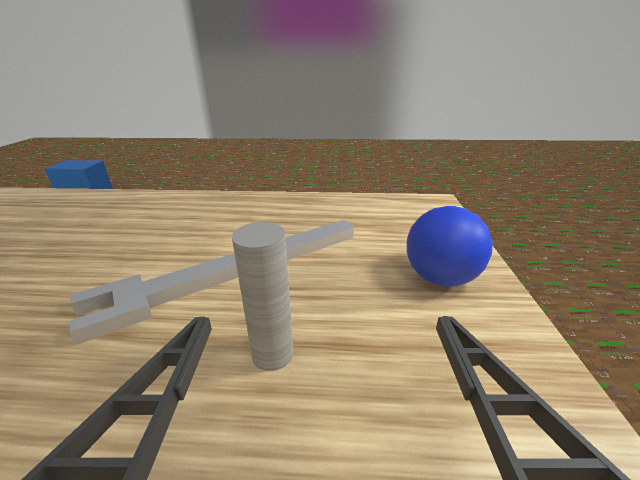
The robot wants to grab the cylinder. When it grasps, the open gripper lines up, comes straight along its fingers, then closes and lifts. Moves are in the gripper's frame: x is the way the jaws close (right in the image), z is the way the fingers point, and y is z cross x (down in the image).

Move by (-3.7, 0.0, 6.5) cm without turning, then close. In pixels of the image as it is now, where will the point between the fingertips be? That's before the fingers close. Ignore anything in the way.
(259, 242)

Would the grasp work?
Yes.

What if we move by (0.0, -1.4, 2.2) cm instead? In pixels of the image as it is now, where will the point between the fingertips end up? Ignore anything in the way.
(323, 263)

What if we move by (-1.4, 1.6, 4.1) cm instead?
(297, 289)
